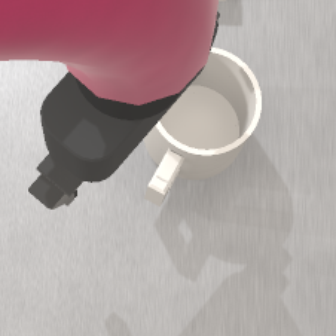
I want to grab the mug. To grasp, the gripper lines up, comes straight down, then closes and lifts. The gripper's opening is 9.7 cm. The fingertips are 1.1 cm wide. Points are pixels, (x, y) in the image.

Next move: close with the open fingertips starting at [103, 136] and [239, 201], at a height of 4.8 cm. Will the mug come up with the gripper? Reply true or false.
true
